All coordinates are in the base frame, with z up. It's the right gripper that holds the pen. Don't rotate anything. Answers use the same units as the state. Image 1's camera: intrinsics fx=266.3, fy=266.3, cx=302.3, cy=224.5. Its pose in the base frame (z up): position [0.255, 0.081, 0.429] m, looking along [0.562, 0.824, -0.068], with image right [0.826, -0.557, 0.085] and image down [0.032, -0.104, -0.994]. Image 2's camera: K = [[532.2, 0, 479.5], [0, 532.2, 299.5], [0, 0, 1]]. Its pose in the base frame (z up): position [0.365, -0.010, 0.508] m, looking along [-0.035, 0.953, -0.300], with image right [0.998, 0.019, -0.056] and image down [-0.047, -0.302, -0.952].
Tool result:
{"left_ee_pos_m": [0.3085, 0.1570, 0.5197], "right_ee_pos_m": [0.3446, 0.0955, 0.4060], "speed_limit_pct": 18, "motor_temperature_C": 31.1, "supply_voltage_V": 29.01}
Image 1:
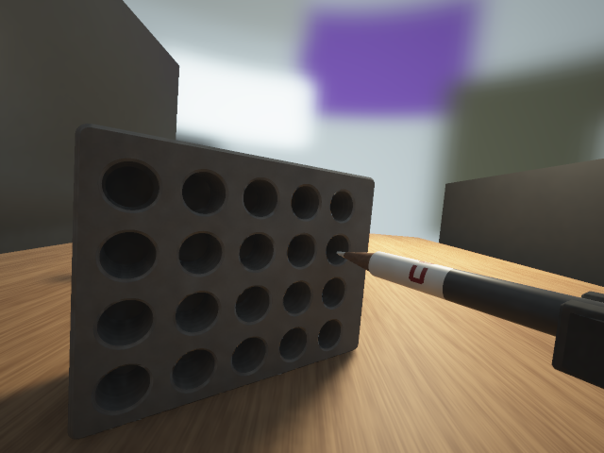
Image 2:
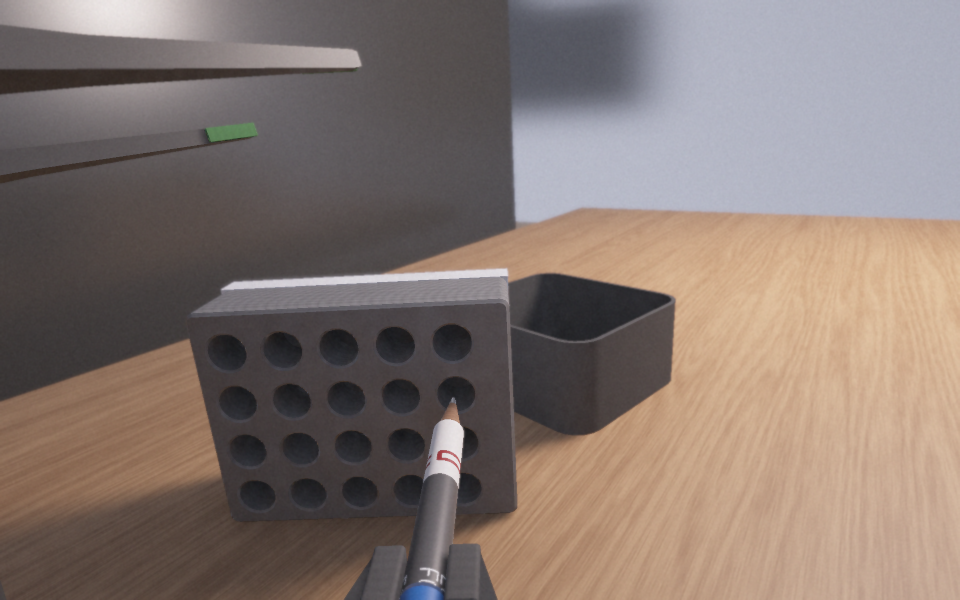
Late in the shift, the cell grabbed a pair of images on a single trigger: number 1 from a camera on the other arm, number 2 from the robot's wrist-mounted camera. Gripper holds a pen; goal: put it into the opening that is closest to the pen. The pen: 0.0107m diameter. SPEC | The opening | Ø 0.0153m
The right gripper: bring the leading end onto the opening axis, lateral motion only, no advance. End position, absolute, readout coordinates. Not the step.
[0.3457, 0.0955, 0.4072]
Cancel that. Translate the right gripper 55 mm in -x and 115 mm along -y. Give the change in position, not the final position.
[-0.0550, -0.1150, 0.0000]
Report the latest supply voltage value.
29.01 V
